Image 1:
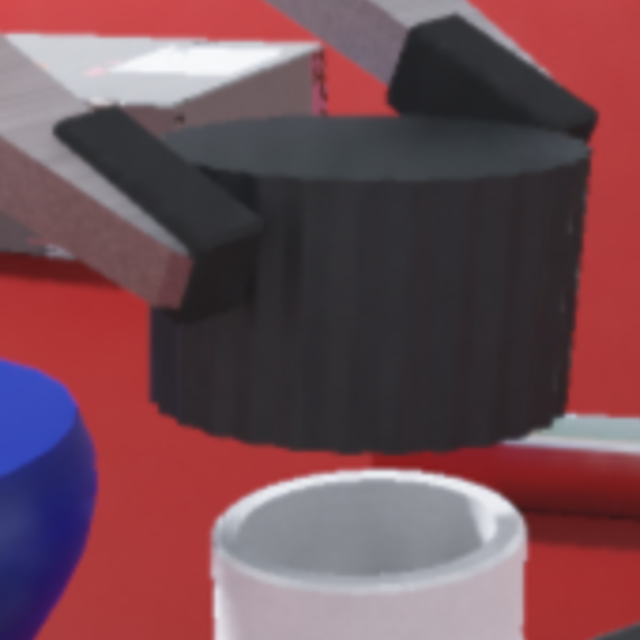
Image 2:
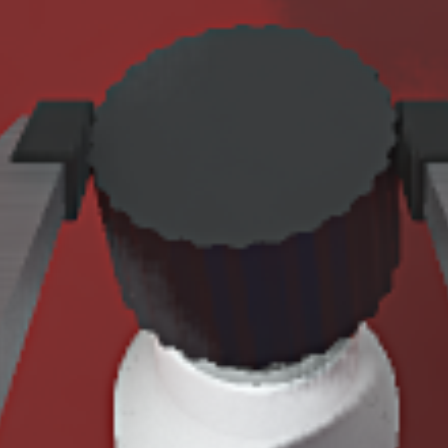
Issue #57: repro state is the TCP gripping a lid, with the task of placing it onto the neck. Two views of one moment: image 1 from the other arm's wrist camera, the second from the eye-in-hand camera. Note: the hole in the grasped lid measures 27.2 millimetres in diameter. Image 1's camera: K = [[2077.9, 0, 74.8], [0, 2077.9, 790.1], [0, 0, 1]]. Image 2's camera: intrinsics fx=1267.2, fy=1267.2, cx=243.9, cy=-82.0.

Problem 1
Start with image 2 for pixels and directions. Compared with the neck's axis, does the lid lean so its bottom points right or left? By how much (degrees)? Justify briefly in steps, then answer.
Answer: Bottom at [257, 245]
10 mm back along its center line: [249, 185]
If it were straight, that would be at [257, 185]
The difference has a component of 8.5 px left
At about 9.12 px/mm, that's 8.5 / 9.12 = 0.9 mm
Its rear end leans asin(0.9 / 10) = 5° that way, so its bottom points right
So: right, 5°
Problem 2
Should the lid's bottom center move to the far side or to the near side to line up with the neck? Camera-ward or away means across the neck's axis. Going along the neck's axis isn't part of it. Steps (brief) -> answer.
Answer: Image 2: bottom at [257, 245], neck at [257, 297]
Image 1: bottom at [355, 396], neck at [366, 524]
Let g be the gap along the axis, d the offset away from image 2's camera, and s the offset to the right in image 2
s ≈ 0.0 mm
In image 2 it looks 5.6 mm out along the axis: 0.61 g + 0.79 d = 5.6
In image 1 it looks 10.1 mm out along the axis: 0.93 g - 0.25 d - 0.28 s = 10.1
Solving: g = 10.6 mm, d = -1.1 mm
So: far side
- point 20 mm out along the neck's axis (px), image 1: [364, 280]
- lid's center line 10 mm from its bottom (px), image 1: [362, 268]
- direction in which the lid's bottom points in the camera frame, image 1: [0.01, 0.90, 0.43]
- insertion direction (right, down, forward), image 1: [0.08, 0.87, 0.49]
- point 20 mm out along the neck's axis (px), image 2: [258, 181]
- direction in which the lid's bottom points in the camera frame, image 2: [0.09, 0.81, 0.58]
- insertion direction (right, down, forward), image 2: [0.00, 0.81, 0.58]
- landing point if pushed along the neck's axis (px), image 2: [256, 304]
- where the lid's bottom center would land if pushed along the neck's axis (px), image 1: [357, 521]
